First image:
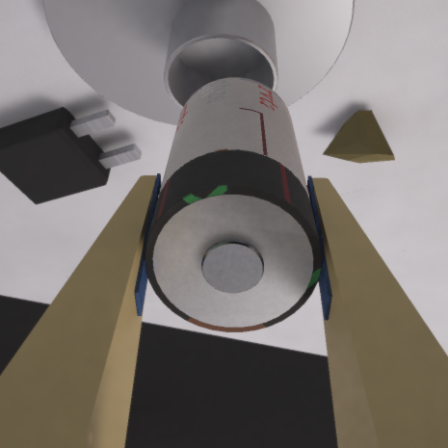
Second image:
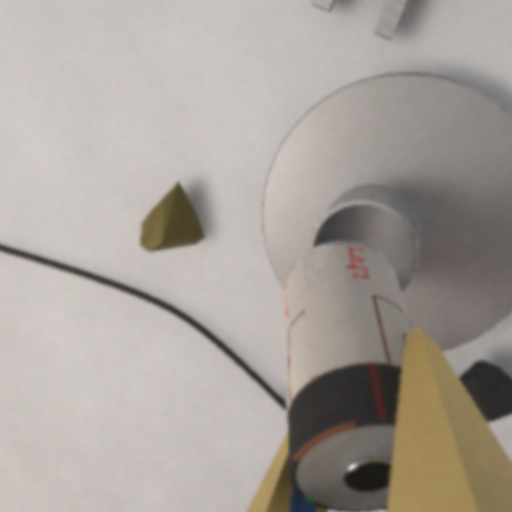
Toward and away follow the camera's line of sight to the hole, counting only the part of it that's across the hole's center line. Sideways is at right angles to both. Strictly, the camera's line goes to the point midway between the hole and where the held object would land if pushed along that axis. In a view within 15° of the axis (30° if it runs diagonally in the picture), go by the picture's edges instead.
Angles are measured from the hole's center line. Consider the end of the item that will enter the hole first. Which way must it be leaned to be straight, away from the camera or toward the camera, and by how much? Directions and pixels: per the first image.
Toward the camera, 21.5°

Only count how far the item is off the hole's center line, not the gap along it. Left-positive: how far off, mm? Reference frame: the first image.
-4.6 mm

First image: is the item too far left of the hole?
no
